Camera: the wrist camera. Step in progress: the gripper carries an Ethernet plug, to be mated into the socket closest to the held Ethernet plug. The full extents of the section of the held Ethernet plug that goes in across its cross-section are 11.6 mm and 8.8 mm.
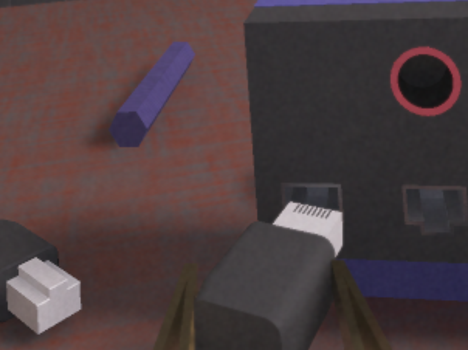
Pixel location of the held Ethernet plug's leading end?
[316, 222]
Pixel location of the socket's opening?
[312, 202]
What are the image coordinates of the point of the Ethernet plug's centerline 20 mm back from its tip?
[281, 274]
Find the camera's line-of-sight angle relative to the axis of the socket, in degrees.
26.8
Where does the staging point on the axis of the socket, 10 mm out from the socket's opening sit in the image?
[308, 226]
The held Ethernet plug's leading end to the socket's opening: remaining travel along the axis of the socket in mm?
8.6 mm
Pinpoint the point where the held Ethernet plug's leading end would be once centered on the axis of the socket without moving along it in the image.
[309, 222]
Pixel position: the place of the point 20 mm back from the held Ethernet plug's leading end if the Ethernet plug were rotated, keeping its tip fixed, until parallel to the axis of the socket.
[308, 278]
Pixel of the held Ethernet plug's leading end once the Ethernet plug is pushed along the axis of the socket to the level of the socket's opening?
[319, 202]
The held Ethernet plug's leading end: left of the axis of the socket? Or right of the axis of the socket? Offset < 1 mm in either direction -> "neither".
Right
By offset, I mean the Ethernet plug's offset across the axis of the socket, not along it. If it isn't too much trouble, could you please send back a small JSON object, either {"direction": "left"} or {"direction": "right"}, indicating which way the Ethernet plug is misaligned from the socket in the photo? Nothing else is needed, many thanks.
{"direction": "right"}
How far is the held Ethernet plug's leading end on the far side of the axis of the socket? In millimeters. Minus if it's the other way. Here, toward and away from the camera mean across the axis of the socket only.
-0.4
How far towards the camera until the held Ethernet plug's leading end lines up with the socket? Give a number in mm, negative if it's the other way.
-0.4
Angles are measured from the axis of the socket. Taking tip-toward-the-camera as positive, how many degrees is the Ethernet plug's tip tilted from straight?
2.7 degrees
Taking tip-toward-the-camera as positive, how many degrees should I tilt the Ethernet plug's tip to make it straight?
-2.7 degrees
